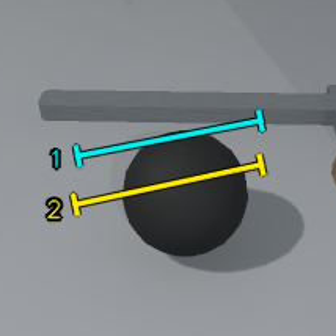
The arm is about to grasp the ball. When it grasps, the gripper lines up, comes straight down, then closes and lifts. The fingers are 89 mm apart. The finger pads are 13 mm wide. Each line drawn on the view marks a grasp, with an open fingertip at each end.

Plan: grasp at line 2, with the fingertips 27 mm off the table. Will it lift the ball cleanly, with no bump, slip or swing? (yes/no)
yes
